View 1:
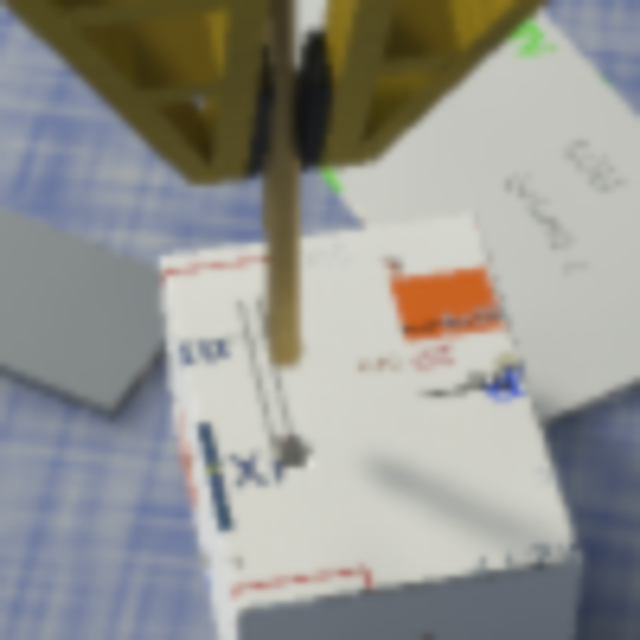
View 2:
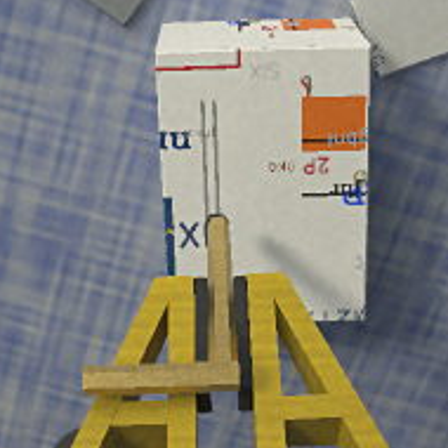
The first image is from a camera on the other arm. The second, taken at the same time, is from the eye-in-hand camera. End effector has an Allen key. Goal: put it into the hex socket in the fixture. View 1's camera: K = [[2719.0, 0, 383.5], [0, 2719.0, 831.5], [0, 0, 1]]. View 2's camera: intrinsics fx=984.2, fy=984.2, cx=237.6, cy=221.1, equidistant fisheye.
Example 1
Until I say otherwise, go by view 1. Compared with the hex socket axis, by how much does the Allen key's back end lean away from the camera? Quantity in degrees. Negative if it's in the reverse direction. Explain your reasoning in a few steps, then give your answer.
Tip at (285, 358)
30 mm back along its center line: (279, 110)
If it were straight, that would be at (277, 111)
The difference has a component of 0.9 px farther from the camera
At about 8.03 px/mm, that's 0.9 / 8.03 = 0.1 mm
Its back end leans asin(0.1 / 30) = 0° that way
=> 0
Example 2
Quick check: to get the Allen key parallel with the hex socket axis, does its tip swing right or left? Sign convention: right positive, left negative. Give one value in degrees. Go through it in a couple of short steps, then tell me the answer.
Tip at (285, 358)
30 mm back along its center line: (279, 110)
If it were straight, that would be at (277, 111)
The difference has a component of 1.8 px right
At about 11.74 px/mm, that's 1.8 / 11.74 = 0.2 mm
Its back end leans asin(0.2 / 30) = 0° that way
=> 0
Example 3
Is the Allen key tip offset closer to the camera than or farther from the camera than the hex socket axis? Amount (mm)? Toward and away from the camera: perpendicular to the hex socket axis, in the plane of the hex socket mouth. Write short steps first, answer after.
View 1: tip at (285, 358), hex socket at (292, 451)
View 2: tip at (218, 225), hex socket at (217, 225)
Let g be the gap along the axis, d the offset away from view 1's camera, and s the offset to the right in view 1
s ≈ -0.4 mm
In view 1 it looks 8.7 mm out along the axis: 0.66 g + 0.75 d = 8.7
In view 2 it looks -0.1 mm out along the axis: 0.38 g - 0.92 d + 0.13 s = -0.1
Solving: g = 8.9 mm, d = 3.7 mm
=> Farther, 3.7 mm
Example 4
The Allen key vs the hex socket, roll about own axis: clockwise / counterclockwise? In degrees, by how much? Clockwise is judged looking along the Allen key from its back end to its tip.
Can't tell exactly from this view: somewhere between 12° clockwise and 17° counterclockwise. A closer look or another angle would help.
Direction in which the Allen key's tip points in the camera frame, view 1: [-0.01, 0.56, 0.83]
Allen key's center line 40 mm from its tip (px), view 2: (223, 357)
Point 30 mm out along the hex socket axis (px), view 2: (219, 311)
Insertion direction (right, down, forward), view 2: [-0.03, -0.38, 0.93]
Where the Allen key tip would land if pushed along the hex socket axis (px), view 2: (217, 203)
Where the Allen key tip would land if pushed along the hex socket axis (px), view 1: (287, 422)
